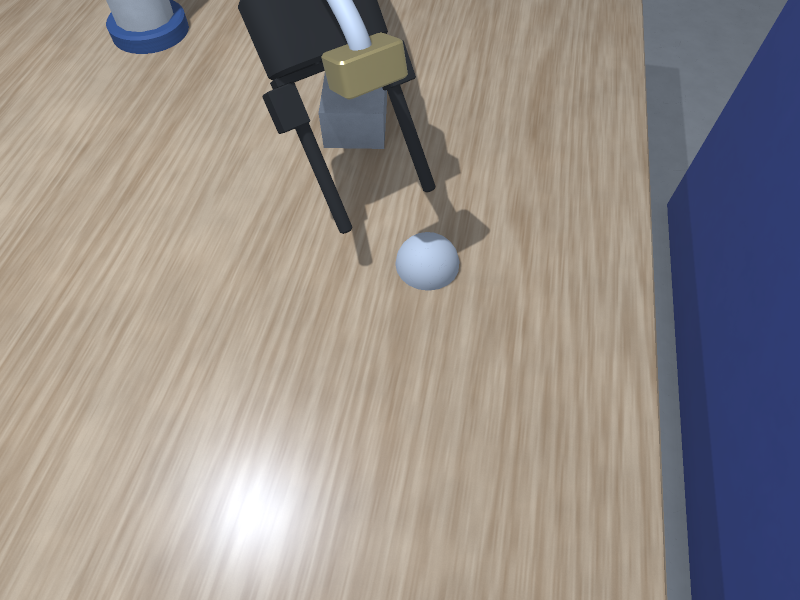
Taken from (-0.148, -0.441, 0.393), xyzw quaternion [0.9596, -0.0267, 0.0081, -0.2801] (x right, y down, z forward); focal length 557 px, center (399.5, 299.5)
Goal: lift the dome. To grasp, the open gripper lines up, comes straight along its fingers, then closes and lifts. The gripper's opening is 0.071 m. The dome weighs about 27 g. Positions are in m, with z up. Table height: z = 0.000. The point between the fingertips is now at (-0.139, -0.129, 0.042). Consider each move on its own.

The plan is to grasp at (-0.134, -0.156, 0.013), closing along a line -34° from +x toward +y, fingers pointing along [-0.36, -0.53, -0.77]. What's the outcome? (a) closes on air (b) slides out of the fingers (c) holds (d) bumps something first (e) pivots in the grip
d

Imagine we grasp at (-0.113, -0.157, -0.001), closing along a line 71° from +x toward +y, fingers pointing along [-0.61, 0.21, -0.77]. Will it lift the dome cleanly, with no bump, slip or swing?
No.

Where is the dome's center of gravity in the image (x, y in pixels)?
(427, 256)
